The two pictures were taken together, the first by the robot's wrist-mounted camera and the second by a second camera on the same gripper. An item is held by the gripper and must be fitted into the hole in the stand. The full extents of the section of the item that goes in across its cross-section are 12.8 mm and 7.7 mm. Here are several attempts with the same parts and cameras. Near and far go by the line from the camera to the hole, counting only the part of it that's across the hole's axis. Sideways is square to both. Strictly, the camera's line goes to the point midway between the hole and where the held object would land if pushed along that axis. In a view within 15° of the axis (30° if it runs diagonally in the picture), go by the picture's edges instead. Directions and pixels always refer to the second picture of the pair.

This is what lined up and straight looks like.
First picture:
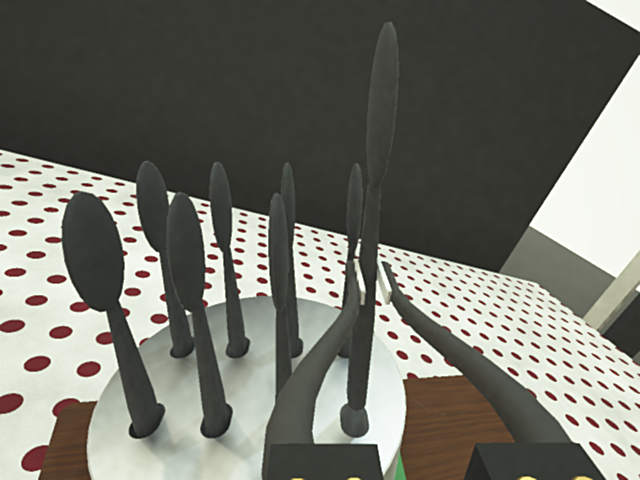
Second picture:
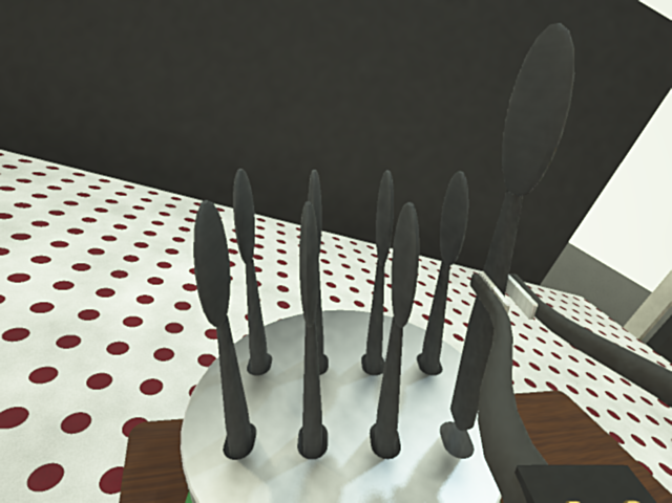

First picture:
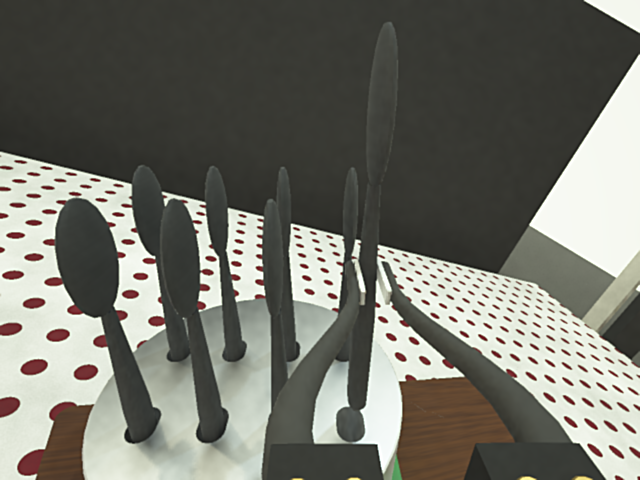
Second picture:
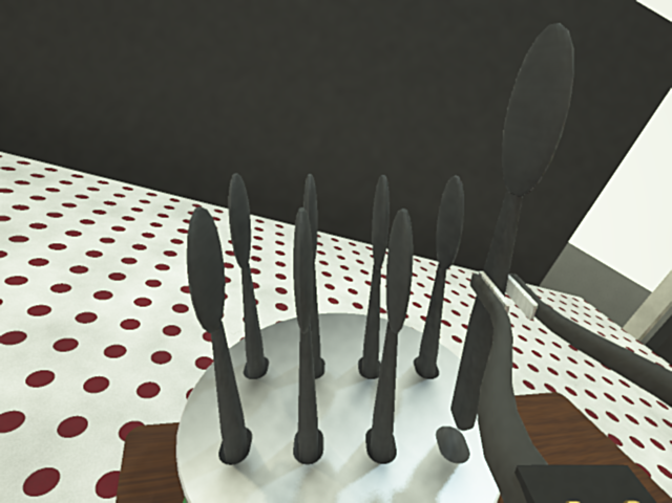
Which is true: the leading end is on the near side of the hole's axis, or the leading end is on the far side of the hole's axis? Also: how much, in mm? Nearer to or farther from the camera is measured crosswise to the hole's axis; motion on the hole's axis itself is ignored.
Far side, 1.7 mm

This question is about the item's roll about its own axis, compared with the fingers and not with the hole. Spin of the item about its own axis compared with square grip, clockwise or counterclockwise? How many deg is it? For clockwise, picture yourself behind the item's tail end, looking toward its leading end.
0 deg

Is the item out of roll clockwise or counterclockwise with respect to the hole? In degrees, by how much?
0 deg

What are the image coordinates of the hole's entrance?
[452, 443]

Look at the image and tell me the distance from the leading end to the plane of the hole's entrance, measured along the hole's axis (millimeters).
11.2 mm

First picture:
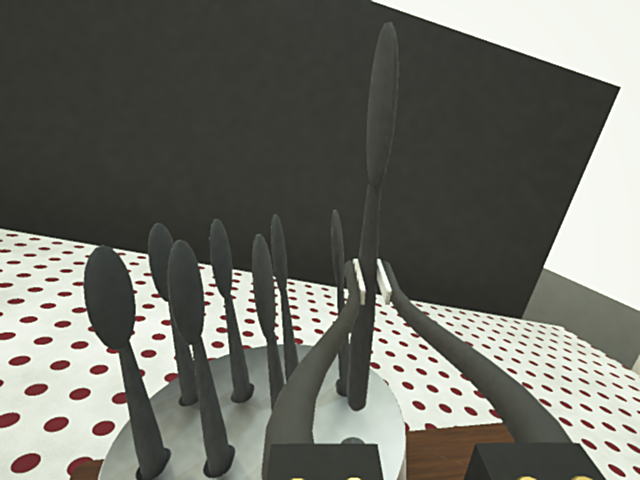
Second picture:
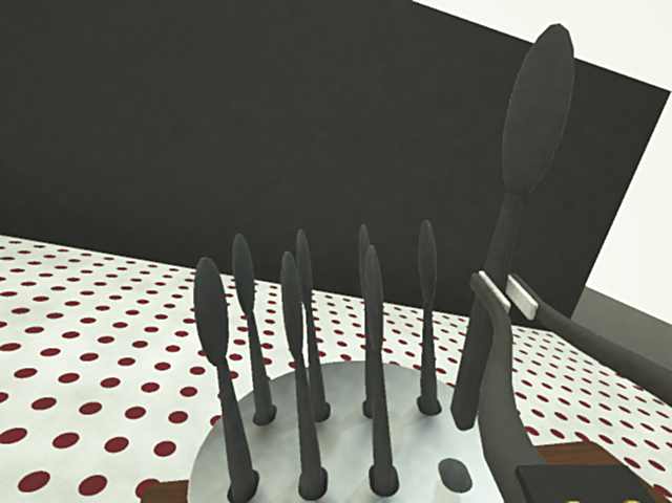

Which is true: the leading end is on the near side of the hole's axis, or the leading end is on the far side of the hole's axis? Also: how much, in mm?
Far side, 1.6 mm

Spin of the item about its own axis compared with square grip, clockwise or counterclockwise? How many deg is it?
0 deg

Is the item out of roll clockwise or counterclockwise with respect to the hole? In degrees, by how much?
Counterclockwise, 1 deg

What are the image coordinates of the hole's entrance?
[454, 474]

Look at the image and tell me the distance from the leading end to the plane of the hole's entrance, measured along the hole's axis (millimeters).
24.7 mm

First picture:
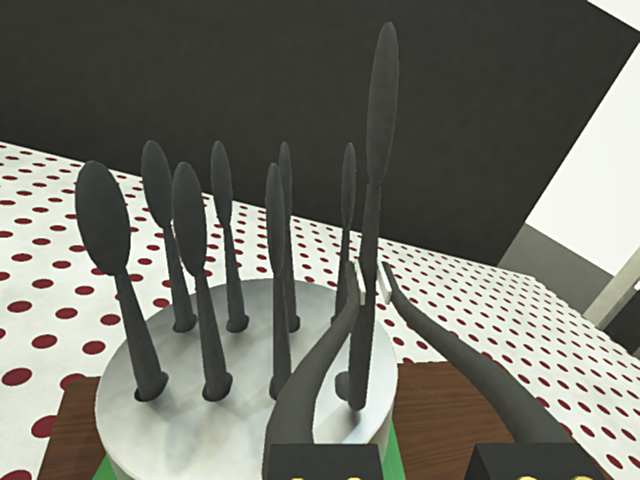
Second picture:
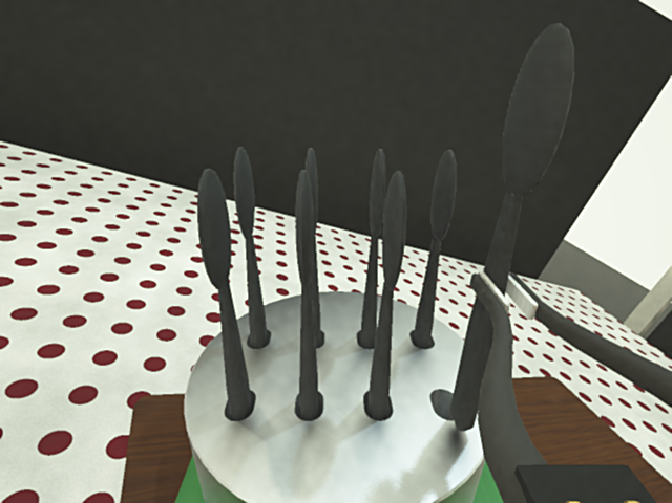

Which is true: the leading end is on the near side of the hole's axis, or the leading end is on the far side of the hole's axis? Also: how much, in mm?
Near side, 10.1 mm

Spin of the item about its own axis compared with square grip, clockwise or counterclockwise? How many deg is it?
0 deg

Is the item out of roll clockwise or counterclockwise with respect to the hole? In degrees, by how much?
0 deg

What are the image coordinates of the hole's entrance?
[445, 404]

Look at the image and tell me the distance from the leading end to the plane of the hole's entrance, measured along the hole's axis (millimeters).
2.9 mm

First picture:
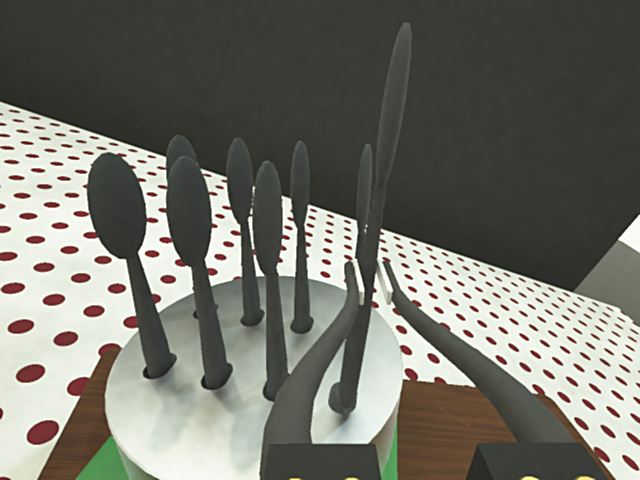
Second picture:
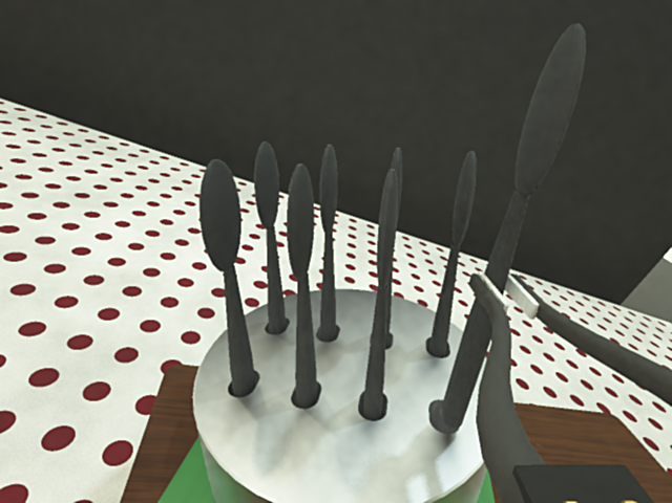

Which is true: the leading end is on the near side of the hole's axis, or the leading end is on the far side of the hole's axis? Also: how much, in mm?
Near side, 3.5 mm

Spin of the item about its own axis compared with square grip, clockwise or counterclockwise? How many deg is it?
Clockwise, 12 deg

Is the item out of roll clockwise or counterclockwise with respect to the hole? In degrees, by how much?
0 deg

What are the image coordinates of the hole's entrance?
[443, 415]

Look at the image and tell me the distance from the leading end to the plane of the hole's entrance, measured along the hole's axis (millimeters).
2.2 mm

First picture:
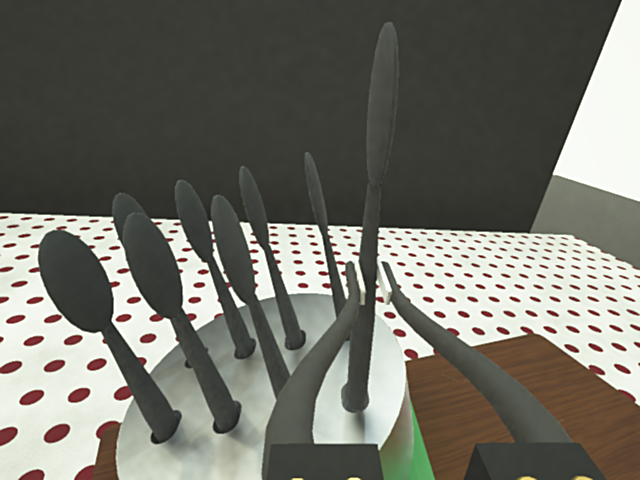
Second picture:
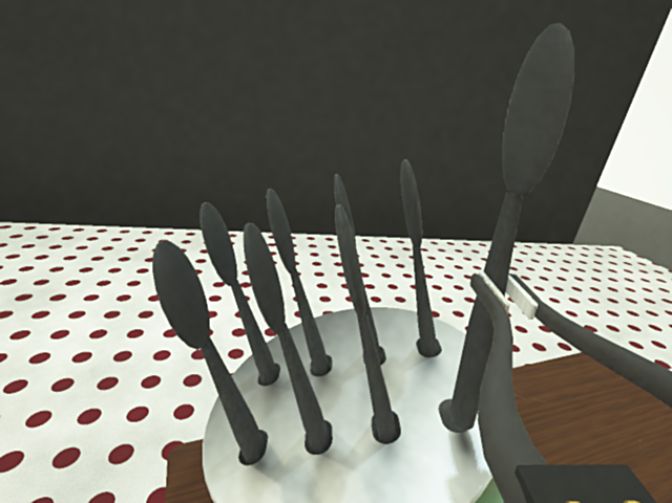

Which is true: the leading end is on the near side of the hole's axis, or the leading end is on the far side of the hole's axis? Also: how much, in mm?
Near side, 7.0 mm

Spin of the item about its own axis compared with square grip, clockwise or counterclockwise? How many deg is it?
0 deg

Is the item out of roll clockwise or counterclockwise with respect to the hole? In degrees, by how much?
0 deg

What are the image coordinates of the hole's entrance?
[454, 414]

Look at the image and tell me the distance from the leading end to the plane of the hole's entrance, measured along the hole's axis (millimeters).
3.8 mm
